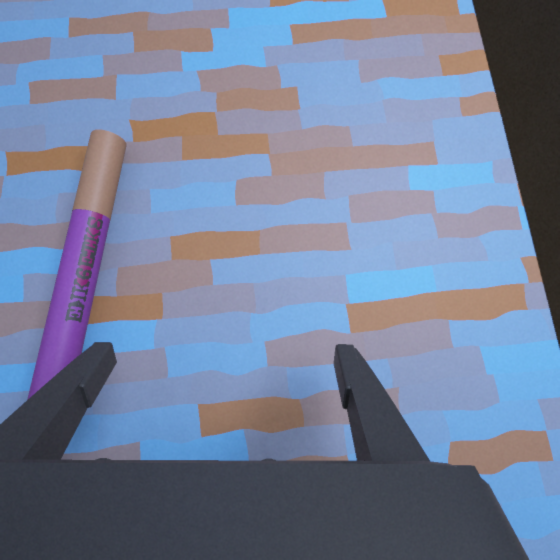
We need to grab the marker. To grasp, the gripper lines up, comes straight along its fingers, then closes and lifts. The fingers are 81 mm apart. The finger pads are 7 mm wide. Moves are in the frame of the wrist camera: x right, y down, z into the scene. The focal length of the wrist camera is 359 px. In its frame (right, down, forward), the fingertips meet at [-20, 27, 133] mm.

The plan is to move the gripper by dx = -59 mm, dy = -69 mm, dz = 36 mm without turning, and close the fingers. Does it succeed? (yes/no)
yes

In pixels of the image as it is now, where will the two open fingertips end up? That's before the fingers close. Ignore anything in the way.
[24, 191] and [197, 194]

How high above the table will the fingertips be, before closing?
9 mm
